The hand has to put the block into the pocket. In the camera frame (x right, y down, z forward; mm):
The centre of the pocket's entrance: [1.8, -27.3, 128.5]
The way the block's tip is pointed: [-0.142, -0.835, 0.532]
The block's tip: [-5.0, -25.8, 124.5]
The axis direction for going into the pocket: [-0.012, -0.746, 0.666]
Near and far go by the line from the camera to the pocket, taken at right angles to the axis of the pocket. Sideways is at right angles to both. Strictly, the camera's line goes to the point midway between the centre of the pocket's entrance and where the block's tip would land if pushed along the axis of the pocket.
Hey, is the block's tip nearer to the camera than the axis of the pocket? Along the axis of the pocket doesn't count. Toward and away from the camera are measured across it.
Yes
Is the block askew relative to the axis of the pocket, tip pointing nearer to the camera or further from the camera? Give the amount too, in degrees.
Nearer, 9°
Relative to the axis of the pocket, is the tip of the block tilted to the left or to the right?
Left
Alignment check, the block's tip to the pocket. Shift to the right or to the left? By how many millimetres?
Right, 7 mm
